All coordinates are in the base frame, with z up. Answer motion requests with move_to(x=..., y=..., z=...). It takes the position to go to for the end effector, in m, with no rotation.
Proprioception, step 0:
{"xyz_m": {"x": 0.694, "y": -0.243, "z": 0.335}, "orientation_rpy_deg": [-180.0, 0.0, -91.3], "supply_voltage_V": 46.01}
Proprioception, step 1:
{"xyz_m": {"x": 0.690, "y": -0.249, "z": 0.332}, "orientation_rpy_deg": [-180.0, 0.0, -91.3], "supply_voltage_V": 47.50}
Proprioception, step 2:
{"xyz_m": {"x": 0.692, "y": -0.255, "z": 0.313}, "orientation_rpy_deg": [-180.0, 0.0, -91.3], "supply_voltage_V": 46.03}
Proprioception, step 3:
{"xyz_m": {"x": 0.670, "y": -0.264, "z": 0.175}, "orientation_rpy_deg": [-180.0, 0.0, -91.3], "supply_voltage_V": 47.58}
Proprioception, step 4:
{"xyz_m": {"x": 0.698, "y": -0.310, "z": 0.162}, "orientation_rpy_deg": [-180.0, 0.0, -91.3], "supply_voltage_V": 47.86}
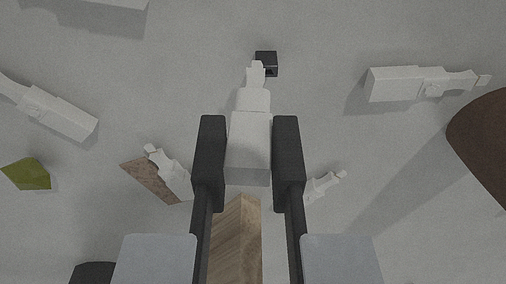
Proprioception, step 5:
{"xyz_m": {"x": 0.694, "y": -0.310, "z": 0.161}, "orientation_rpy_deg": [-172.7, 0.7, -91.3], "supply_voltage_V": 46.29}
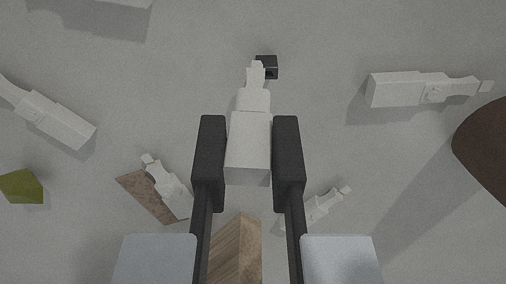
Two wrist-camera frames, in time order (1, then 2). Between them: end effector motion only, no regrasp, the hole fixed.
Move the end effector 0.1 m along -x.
move_to(x=0.594, y=-0.310, z=0.161)

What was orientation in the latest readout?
[-172.7, 0.7, -91.3]

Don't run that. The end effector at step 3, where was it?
{"x": 0.670, "y": -0.264, "z": 0.175}
